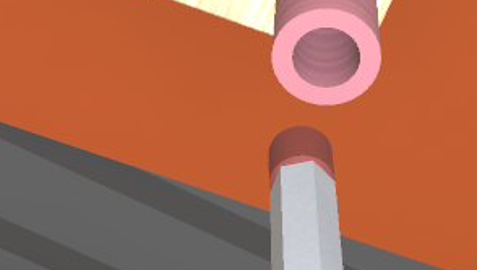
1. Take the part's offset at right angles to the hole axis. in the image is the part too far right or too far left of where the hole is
too far left

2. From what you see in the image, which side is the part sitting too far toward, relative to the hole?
The left

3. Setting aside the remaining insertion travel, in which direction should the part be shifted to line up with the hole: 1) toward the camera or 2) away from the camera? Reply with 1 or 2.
1

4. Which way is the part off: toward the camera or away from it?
Away from the camera, 10.5 mm.

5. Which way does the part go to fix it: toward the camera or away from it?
Toward the camera, 10.5 mm.

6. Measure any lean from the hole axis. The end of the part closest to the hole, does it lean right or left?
It leans left.
